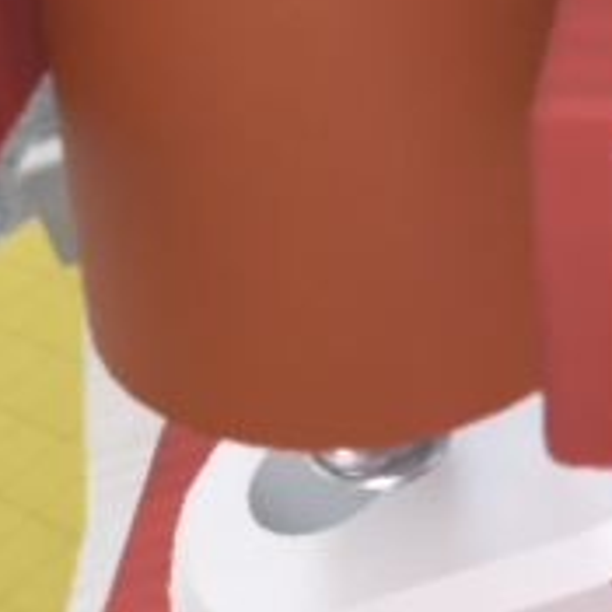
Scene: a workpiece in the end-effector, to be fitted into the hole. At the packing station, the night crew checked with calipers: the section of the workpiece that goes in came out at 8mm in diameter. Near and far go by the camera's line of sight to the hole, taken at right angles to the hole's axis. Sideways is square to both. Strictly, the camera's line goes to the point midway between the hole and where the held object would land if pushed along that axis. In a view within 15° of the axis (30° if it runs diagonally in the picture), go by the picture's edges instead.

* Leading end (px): (378, 441)
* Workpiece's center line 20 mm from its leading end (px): (350, 121)
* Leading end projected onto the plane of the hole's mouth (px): (386, 457)
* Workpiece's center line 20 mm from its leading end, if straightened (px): (227, 157)
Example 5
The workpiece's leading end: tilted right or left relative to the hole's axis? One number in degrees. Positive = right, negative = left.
-17
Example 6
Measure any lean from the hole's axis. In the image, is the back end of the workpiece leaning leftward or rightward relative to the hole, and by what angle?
Rightward, 17°
